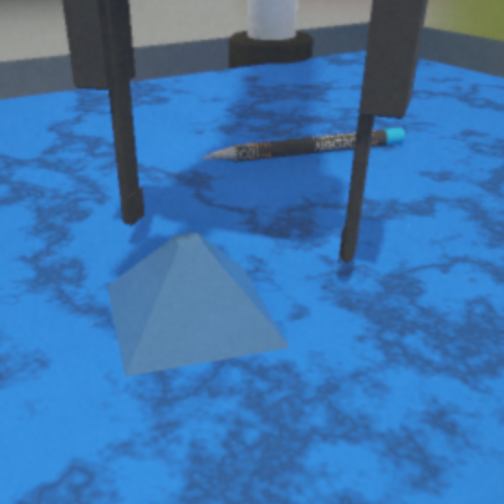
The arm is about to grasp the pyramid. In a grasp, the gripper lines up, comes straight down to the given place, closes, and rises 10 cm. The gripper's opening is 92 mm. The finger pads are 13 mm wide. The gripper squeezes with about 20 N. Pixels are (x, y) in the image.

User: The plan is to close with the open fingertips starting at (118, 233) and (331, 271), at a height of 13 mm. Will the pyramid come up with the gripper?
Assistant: No.
